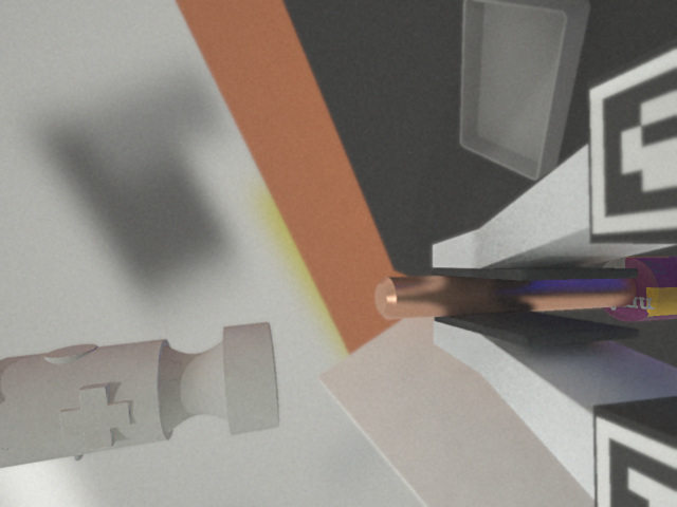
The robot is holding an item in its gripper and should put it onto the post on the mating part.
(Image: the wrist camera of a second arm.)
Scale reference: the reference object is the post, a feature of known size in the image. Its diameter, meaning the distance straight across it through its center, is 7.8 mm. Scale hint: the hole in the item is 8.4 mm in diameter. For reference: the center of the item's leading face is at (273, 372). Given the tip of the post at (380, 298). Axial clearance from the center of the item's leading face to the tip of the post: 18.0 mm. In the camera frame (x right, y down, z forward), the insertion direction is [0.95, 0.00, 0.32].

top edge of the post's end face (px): (379, 283)
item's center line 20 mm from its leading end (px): (159, 389)
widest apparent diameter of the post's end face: 29 px
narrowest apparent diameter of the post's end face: 12 px
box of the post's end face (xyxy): [374, 283, 386, 312]
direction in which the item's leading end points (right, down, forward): [0.97, -0.08, 0.22]
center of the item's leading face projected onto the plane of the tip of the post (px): (363, 364)
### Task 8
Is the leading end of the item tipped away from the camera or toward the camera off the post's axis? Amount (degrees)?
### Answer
toward, 6.6 deg
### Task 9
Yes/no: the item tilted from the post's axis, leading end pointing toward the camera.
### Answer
yes
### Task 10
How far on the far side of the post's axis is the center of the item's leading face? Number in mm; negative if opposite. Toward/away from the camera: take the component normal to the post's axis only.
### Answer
11.2
